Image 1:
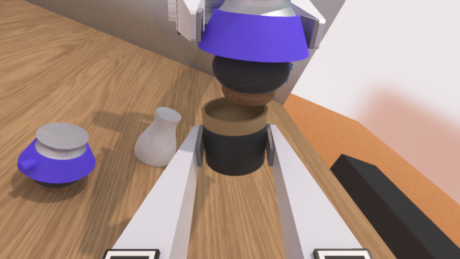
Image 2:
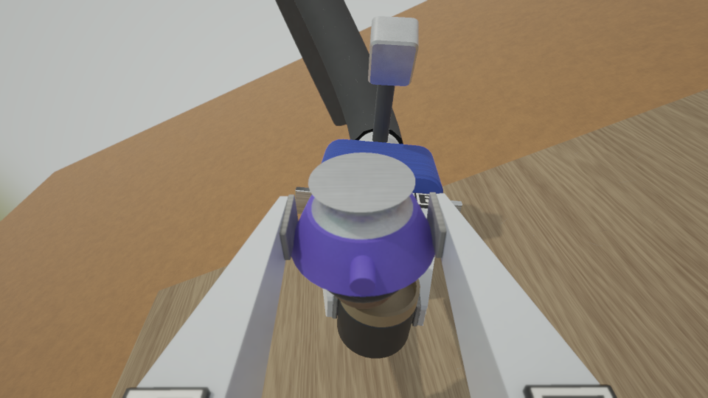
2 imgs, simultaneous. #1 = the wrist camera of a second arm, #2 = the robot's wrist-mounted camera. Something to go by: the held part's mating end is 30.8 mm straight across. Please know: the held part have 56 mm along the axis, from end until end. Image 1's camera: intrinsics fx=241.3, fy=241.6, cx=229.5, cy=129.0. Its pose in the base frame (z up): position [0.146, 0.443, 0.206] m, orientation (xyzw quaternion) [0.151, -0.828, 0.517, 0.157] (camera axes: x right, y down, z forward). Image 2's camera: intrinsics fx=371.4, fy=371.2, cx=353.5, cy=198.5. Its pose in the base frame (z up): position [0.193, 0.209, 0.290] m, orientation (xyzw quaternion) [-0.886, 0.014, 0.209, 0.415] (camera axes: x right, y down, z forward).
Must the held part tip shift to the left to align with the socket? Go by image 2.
no
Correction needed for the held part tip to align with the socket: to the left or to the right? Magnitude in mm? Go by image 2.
7.2 mm right
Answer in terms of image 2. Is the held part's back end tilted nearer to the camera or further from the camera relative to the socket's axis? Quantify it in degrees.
1° further
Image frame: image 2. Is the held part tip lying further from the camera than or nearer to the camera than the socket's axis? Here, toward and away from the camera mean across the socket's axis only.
nearer
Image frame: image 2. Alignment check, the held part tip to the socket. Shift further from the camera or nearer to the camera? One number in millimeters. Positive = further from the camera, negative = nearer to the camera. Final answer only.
6.3
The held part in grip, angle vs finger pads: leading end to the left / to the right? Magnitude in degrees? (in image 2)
0°
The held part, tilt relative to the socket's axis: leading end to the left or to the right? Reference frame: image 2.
right
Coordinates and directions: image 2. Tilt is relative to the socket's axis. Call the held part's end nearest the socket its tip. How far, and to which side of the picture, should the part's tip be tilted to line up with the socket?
5° to the left
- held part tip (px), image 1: [247, 96]
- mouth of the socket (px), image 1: [234, 107]
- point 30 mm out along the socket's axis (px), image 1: [233, 53]
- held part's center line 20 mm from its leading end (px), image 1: [251, 61]
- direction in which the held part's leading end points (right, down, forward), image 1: [-0.07, 0.87, 0.50]
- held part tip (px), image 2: [363, 283]
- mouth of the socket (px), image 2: [379, 281]
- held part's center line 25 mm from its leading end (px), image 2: [362, 242]
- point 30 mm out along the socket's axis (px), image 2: [387, 234]
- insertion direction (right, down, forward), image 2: [-0.06, 0.79, 0.61]
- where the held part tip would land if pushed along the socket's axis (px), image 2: [362, 290]
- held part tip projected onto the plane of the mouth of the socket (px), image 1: [247, 103]
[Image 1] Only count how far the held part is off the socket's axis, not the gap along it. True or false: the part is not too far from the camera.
False
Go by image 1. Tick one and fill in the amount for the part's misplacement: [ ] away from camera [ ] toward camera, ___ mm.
Away from camera, 6.0 mm
